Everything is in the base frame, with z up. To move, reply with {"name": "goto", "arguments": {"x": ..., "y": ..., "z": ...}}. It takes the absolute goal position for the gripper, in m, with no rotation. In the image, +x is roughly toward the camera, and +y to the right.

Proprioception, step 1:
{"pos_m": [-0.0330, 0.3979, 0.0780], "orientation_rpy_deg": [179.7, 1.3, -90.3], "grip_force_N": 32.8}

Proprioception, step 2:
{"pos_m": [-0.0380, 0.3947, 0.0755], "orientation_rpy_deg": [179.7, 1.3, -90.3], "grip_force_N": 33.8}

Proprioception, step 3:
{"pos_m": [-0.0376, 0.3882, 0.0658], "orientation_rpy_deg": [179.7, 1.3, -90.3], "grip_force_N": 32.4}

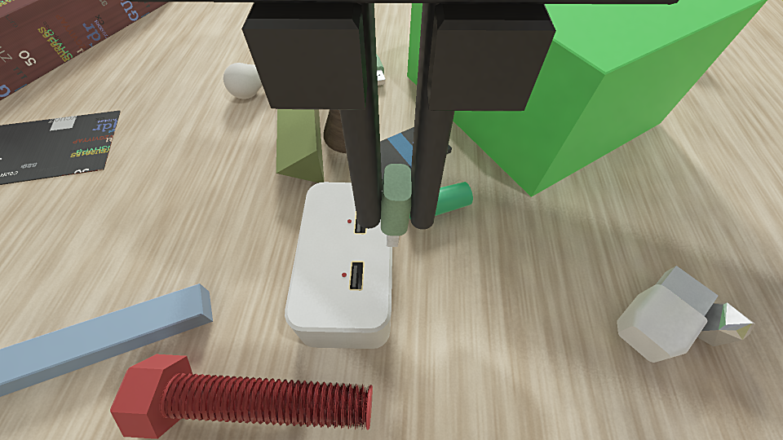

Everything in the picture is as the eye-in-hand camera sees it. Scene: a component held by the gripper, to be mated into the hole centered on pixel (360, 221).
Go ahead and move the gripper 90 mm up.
{"name": "goto", "arguments": {"x": -0.0376, "y": 0.3882, "z": 0.1558}}

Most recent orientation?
[179.7, 1.3, -90.3]

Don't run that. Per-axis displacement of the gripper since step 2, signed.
[0.0004, -0.0065, -0.0097]
